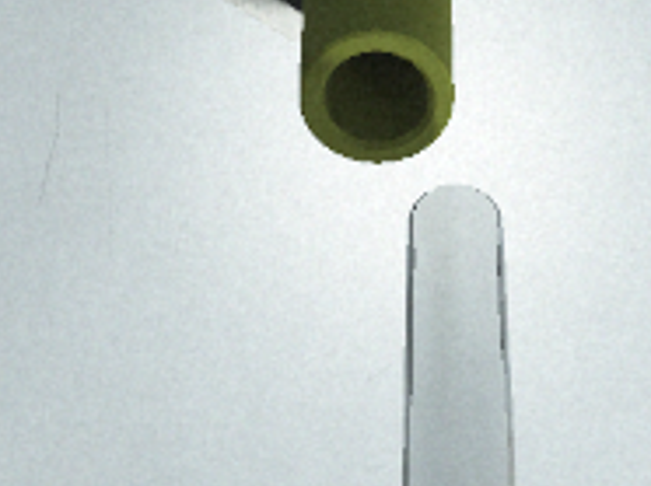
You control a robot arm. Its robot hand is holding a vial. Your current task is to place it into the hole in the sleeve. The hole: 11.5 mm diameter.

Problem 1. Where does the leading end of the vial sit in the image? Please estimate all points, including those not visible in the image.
x=455, y=222

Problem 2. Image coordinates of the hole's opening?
x=376, y=101

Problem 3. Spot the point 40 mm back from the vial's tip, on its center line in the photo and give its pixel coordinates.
x=458, y=437

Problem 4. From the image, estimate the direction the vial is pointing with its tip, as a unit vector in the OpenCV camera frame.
[0.01, -0.66, 0.75]

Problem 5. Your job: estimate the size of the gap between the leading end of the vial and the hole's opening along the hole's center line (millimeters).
12.5 mm

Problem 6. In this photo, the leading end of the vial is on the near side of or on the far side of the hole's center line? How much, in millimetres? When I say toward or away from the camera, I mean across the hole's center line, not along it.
far side, 6.6 mm

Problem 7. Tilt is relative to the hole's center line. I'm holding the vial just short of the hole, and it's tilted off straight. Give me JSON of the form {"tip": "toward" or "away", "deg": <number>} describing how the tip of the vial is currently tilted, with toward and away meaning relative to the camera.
{"tip": "away", "deg": 9}

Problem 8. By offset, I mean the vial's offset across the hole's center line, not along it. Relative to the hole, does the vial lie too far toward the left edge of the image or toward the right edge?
It lies too far toward the right edge.

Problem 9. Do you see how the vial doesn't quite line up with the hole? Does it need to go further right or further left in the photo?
It needs to go further left.
